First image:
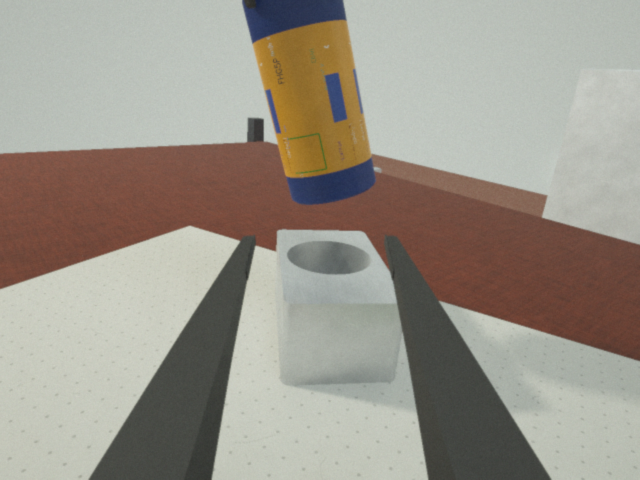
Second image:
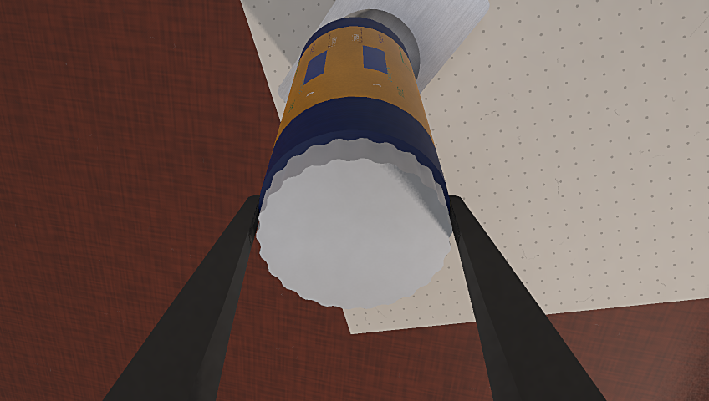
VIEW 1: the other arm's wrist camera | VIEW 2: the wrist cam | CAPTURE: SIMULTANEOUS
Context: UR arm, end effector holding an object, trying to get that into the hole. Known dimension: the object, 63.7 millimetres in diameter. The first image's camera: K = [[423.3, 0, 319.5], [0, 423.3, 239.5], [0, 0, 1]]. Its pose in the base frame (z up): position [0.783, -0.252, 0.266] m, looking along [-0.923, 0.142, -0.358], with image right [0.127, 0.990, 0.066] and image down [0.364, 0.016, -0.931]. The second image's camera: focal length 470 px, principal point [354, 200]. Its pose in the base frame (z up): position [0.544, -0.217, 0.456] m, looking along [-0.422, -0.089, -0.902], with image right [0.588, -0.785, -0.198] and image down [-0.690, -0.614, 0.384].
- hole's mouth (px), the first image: [329, 256]
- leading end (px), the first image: [334, 191]
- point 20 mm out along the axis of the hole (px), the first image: [331, 232]
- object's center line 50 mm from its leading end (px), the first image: [319, 123]
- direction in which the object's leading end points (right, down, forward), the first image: [0.22, 0.92, 0.34]
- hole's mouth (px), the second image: [370, 62]
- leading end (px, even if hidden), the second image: [354, 74]
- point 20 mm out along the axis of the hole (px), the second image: [364, 66]
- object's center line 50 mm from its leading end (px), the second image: [354, 111]
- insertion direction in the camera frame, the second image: [0.20, -0.38, 0.90]
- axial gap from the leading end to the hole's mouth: 53 mm
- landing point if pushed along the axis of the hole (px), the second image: [370, 63]
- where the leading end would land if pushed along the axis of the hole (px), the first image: [328, 256]

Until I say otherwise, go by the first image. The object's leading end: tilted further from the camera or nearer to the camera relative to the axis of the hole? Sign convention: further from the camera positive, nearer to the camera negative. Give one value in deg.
0

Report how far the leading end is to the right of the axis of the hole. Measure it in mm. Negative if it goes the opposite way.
0

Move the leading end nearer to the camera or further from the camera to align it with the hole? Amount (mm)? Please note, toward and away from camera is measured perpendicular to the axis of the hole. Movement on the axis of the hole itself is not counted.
0 mm

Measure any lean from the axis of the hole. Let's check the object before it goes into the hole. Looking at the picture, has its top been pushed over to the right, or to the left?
Left
